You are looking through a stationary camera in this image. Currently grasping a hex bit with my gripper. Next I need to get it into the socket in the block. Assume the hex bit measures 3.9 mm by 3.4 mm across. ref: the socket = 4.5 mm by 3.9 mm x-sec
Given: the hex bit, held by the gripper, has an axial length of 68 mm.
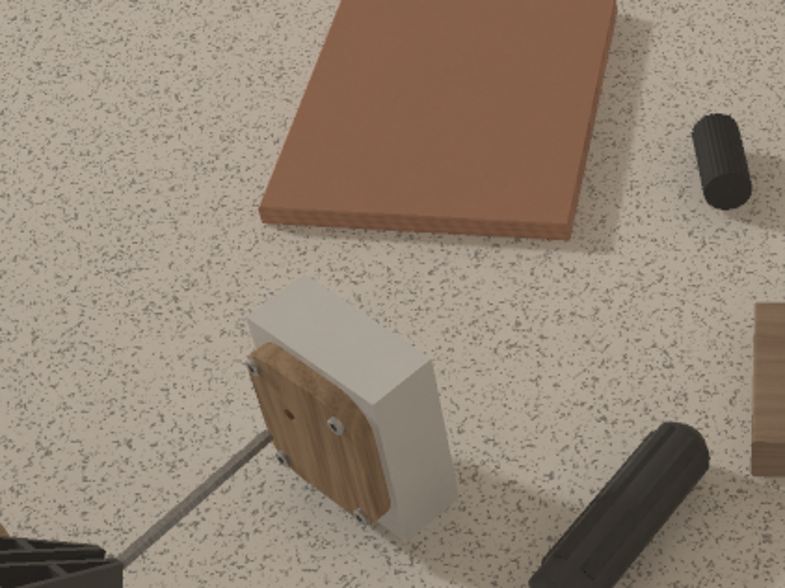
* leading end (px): (268, 434)
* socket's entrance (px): (289, 415)
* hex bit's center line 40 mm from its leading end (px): (151, 536)
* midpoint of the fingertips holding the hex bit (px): (109, 576)
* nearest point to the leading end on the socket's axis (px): (270, 430)
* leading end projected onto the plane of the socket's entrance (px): (288, 419)
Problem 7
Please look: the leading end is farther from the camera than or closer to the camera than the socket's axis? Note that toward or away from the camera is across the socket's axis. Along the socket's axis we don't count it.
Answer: farther
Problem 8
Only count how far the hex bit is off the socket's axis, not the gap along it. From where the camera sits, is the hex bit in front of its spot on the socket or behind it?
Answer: behind
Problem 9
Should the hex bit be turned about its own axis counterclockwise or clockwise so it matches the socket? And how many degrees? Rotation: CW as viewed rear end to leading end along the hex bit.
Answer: Can't tell exactly from this view: probably between 33 deg clockwise and 24 deg counterclockwise. I'd look again from closer, or from another side.
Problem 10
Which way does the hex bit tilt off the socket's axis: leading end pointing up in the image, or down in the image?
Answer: up
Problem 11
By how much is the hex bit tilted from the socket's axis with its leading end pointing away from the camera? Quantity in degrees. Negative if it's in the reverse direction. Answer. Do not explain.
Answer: 2
